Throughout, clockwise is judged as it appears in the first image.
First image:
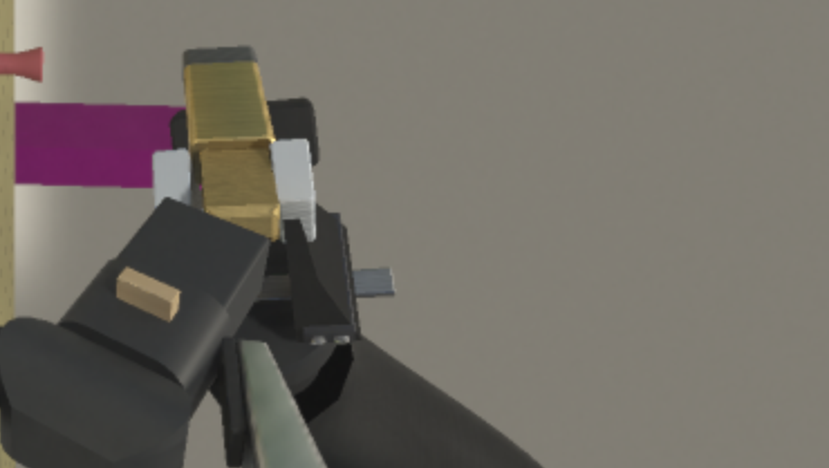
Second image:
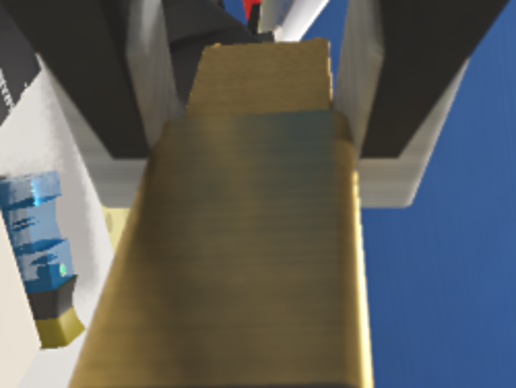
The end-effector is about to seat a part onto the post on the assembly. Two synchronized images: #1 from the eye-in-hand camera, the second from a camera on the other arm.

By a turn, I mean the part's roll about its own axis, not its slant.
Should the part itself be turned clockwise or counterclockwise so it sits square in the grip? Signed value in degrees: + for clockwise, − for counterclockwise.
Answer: -1
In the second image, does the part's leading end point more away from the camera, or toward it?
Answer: Toward
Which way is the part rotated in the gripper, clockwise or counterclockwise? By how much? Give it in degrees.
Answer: Clockwise, 1°
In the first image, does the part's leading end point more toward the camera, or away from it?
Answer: Away
